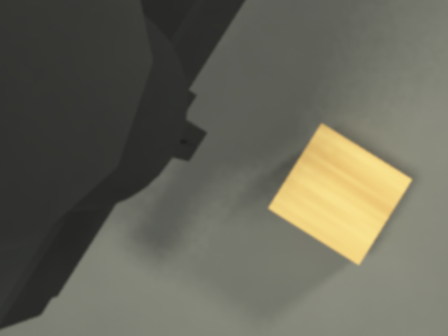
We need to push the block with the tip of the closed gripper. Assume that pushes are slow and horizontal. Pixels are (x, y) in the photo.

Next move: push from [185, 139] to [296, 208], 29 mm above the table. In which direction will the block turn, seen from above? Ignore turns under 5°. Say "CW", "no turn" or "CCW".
CCW
